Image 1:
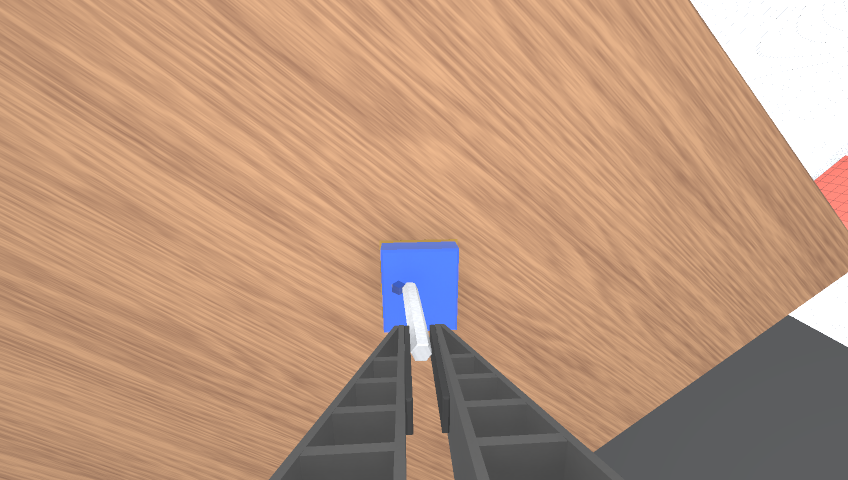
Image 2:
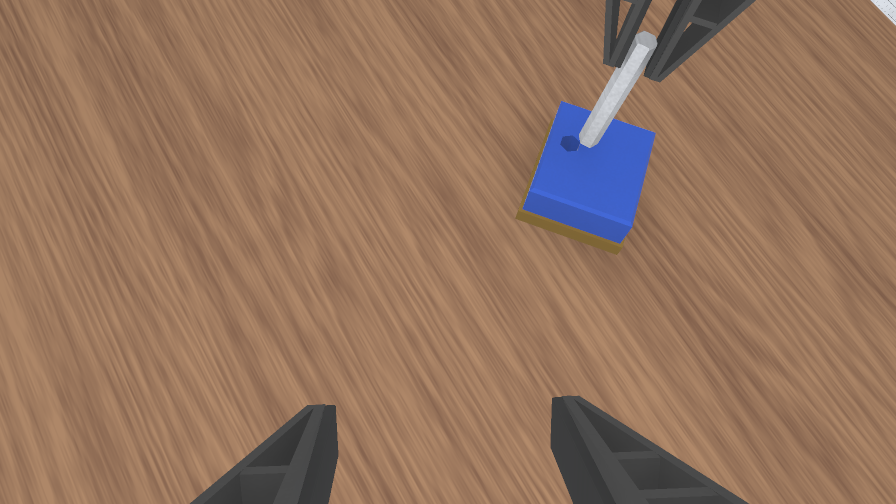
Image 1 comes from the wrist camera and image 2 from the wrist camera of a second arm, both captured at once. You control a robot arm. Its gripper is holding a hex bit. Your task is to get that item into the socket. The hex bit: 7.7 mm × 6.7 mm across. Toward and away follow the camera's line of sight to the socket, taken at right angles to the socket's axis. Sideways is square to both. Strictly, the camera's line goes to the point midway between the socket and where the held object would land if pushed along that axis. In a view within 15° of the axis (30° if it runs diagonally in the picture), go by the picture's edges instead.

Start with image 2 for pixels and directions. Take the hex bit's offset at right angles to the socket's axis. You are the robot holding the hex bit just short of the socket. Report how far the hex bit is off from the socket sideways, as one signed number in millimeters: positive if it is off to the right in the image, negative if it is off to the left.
+5 mm
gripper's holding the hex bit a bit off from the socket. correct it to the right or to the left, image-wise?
to the left
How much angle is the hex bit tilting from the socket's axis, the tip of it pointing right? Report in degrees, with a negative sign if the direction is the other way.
-3
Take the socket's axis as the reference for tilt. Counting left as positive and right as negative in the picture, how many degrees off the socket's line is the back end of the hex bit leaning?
-3°
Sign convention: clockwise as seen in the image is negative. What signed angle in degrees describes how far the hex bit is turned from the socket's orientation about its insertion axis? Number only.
24
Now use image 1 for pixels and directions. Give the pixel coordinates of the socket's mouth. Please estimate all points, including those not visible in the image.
(398, 287)
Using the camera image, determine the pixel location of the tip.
(409, 288)
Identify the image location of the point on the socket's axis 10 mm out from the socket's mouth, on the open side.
(398, 296)
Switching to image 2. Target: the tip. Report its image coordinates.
(587, 140)
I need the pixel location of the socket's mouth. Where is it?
(570, 143)
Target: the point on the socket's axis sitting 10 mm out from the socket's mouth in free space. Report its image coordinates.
(577, 126)
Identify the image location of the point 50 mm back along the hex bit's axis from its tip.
(644, 44)
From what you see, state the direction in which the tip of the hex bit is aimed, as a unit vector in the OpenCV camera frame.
[-0.13, 0.41, 0.90]
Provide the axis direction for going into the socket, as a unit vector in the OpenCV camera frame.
[-0.09, 0.45, 0.89]
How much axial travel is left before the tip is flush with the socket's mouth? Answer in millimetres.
4 mm
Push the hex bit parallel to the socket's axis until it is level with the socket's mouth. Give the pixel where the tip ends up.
(584, 145)
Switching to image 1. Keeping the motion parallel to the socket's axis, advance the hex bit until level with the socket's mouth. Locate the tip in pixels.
(409, 285)
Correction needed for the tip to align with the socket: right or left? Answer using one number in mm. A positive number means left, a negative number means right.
6
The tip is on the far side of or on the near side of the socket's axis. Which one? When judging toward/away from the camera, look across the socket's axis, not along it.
Near side
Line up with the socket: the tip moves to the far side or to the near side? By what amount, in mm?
Far side, 1 mm
